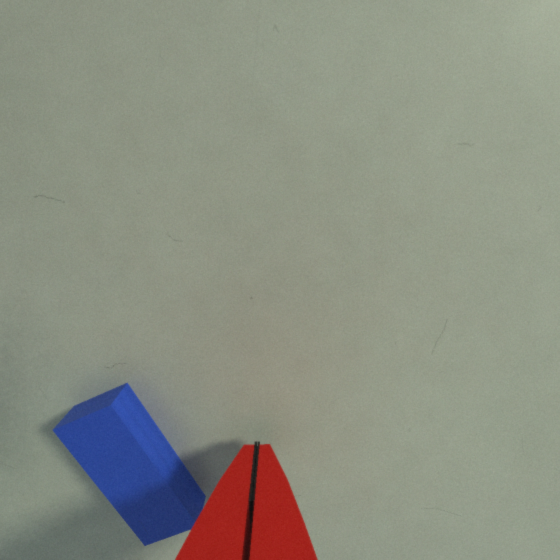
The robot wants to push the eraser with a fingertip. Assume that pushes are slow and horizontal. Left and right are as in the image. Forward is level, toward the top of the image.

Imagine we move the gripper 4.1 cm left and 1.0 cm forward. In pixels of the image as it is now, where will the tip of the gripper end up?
(121, 433)

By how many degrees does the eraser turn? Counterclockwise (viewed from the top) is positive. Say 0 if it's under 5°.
24
